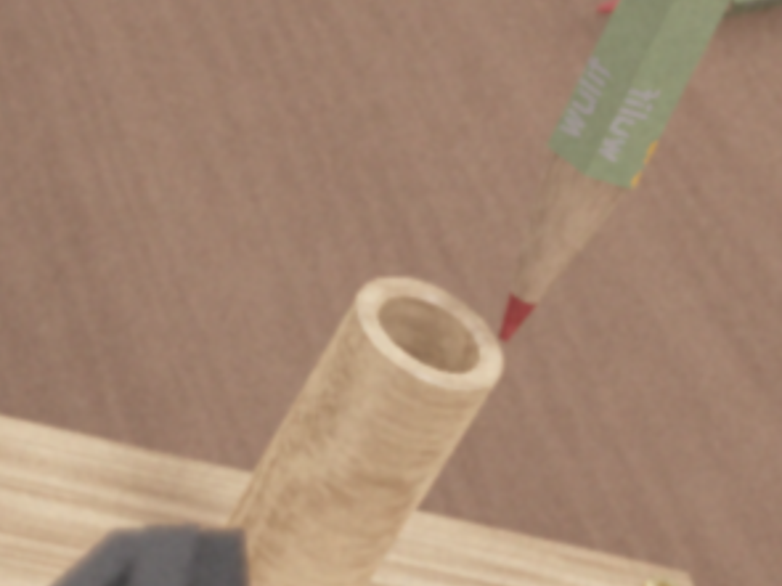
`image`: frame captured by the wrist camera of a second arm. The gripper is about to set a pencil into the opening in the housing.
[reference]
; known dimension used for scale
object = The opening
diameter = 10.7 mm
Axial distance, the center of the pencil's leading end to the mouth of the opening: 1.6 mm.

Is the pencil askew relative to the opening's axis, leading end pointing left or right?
right
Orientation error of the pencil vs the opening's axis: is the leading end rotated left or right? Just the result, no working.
right
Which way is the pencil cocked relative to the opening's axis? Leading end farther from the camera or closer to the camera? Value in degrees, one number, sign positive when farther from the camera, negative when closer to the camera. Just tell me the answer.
-8
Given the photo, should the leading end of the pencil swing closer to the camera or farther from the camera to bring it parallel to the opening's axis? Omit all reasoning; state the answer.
farther
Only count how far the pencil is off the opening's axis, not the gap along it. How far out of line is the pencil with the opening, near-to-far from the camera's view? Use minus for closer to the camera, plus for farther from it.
+2.7 mm
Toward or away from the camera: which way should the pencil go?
Toward the camera
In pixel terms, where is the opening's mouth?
[432, 330]
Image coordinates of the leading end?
[502, 339]
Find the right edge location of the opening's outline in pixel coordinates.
[480, 360]
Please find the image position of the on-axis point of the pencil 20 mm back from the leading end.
[594, 158]
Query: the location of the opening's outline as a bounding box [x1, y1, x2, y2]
[380, 291, 482, 370]
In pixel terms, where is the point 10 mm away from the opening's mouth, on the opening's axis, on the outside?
[480, 250]
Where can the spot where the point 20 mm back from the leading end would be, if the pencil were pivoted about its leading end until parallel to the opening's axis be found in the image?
[603, 178]
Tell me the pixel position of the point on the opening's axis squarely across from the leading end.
[439, 317]
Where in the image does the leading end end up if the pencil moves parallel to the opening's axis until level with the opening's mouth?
[495, 351]
